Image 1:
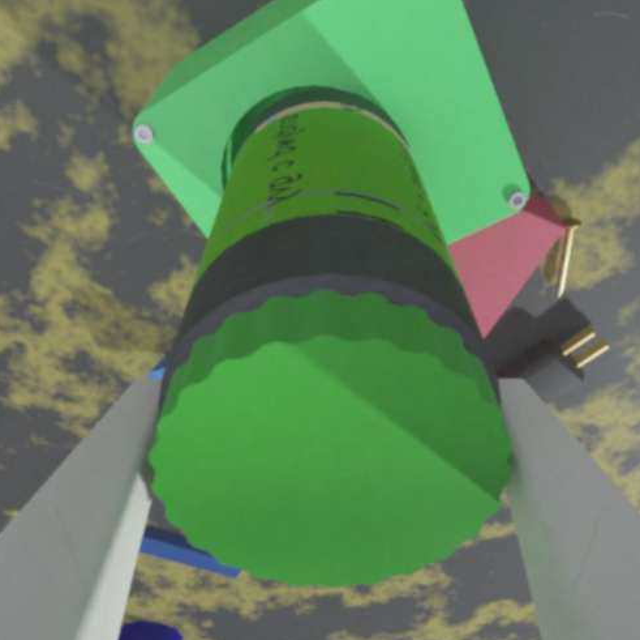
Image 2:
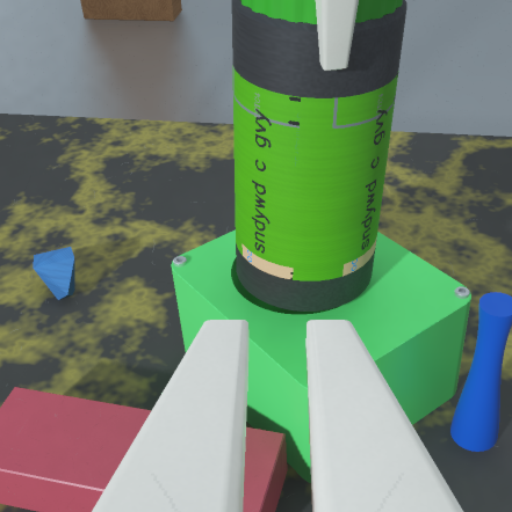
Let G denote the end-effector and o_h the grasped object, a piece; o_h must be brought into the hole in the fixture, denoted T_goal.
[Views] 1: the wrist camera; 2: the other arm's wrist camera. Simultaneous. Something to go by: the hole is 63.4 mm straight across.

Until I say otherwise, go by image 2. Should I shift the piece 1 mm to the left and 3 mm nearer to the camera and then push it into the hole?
Not yet. That move goes the wrong way. Tilt the piece's rear end 3.6° to the left, pivoting on its leading end. Move the piece 1 mm to the left and 3 mm further from the camera. Then guide it straight in.
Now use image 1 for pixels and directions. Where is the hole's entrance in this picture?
[313, 181]
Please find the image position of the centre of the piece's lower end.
[324, 181]
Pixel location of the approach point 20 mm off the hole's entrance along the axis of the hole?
[312, 208]
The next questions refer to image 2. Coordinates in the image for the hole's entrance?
[300, 268]
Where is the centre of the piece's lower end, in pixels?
[303, 269]
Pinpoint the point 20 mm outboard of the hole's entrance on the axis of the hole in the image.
[299, 232]
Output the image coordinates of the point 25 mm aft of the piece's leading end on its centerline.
[306, 224]
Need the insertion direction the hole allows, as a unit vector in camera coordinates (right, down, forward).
[0.04, 0.78, 0.63]
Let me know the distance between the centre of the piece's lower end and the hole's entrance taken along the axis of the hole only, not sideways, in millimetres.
2 mm
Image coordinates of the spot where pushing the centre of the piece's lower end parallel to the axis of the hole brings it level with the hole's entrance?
[303, 273]
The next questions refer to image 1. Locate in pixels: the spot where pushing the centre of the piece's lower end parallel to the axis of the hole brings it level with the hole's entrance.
[324, 179]
